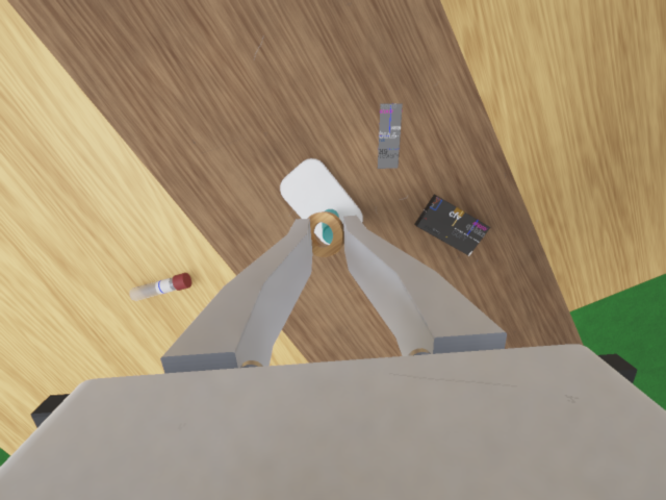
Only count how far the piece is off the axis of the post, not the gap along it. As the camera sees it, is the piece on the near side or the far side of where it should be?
the near side
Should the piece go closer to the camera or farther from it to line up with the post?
Farther
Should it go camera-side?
No.
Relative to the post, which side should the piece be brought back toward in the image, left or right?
Right
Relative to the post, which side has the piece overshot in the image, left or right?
Left
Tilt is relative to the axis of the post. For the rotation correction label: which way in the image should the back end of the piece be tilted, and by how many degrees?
Right, 26°
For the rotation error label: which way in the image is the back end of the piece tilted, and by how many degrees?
Left, 26°
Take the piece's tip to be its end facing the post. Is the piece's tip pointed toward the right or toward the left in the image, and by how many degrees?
Toward the right, 26°
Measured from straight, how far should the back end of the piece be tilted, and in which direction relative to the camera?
12°, away from the camera
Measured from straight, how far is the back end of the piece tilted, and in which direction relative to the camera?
12°, toward the camera
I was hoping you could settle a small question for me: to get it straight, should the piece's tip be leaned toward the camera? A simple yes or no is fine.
Yes
